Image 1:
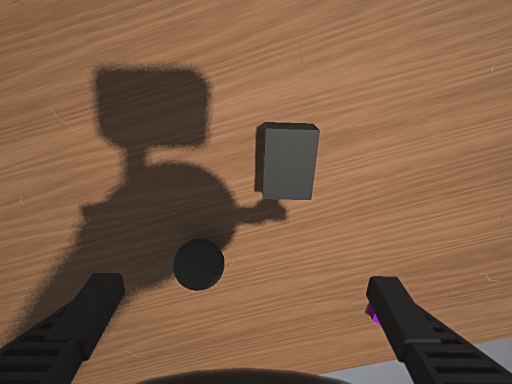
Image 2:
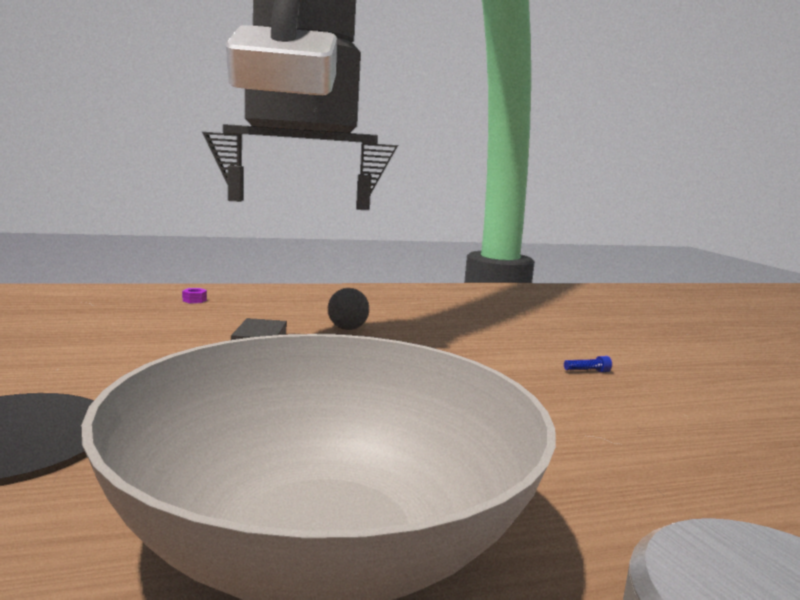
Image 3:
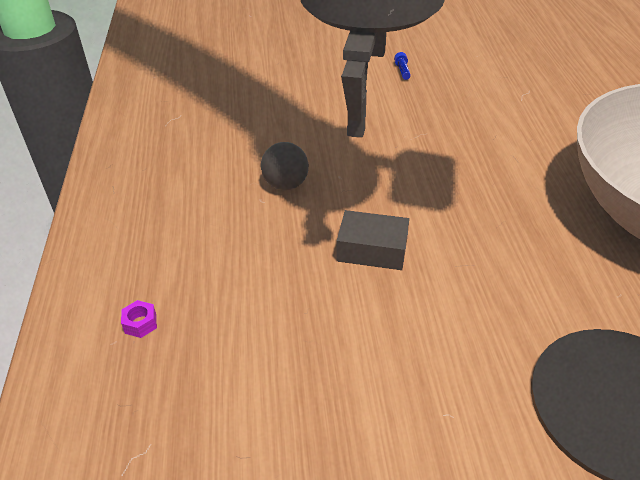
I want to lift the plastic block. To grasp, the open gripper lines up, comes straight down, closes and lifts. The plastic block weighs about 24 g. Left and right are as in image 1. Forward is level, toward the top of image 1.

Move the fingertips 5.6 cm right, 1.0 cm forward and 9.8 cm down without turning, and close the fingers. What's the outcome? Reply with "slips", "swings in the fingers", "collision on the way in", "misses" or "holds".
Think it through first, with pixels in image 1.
Open fingertips: (274, 160) and (402, 163)
Their height above the table: 1.2 cm
Way in: a finger hits the plastic block at (272, 170).
Answer: collision on the way in

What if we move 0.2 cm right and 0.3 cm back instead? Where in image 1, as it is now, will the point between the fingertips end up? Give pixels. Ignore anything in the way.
(253, 291)

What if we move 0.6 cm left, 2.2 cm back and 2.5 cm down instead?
(235, 283)

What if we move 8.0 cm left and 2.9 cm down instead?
(56, 238)

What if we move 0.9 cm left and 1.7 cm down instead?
(223, 253)

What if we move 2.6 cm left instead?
(167, 285)

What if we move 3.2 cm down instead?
(247, 232)

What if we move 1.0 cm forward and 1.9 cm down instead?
(247, 229)
